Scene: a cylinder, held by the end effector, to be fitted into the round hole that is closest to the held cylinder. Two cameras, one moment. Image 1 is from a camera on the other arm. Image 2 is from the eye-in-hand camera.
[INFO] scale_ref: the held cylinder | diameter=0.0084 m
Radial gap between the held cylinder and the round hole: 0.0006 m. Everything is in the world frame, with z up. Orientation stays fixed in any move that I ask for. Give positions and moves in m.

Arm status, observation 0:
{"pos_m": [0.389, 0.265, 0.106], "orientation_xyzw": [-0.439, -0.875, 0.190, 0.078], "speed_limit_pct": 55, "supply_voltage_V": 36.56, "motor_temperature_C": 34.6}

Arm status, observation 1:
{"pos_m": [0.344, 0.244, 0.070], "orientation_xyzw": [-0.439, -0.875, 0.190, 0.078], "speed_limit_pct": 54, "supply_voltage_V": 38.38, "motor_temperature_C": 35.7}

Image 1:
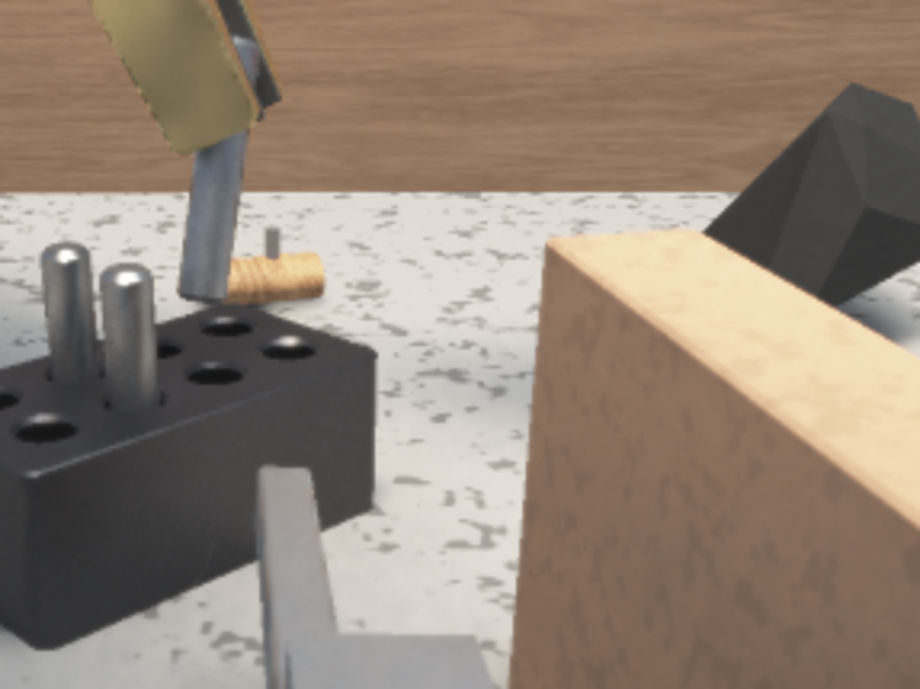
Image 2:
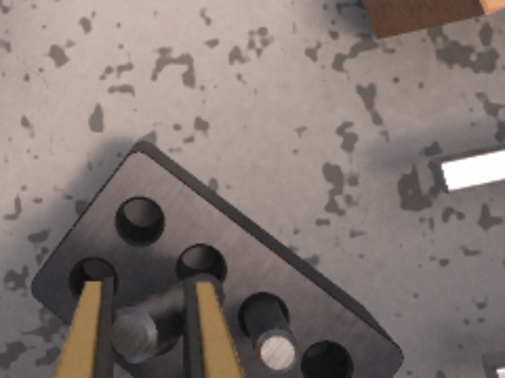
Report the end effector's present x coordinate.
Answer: 0.344 m
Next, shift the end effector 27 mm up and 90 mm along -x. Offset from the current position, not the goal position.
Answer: [-0.090, 0.000, 0.027]
